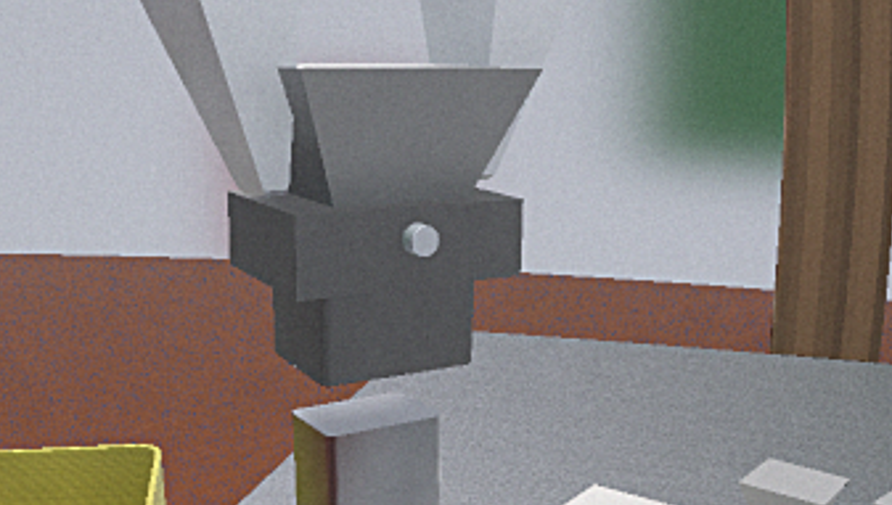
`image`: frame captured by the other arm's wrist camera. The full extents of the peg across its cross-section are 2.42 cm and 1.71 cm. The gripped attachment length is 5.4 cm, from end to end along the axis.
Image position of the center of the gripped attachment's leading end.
(371, 357)
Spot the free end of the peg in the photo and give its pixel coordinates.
(366, 412)
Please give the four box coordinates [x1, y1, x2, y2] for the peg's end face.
[289, 391, 444, 437]
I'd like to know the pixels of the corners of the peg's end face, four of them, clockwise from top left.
(289, 410), (398, 391), (444, 414), (329, 437)
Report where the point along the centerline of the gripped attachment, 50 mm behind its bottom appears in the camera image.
(372, 88)
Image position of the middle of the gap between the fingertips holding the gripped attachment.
(373, 185)
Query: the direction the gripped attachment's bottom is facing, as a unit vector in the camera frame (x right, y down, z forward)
[0.00, 0.94, 0.33]
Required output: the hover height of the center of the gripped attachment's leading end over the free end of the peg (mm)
10 mm
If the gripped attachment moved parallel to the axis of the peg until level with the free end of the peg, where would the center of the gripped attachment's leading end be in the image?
(372, 409)
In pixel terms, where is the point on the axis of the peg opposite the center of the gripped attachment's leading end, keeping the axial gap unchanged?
(365, 360)
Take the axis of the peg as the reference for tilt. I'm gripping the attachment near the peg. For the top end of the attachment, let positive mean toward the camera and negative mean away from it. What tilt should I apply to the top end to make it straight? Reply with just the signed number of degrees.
-1.8
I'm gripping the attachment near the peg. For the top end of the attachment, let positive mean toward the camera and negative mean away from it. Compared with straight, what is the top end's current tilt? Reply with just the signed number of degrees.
1.8
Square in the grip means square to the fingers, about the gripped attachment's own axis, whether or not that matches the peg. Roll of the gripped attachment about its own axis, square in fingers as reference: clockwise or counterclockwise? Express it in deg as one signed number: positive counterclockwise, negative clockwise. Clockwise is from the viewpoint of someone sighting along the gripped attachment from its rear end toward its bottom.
-6.5
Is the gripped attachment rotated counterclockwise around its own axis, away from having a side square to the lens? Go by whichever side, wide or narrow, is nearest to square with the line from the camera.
Yes
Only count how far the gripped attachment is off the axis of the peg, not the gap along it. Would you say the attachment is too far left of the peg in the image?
No
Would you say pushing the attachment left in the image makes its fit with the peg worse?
No
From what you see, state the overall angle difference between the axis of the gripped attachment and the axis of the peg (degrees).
2.0°
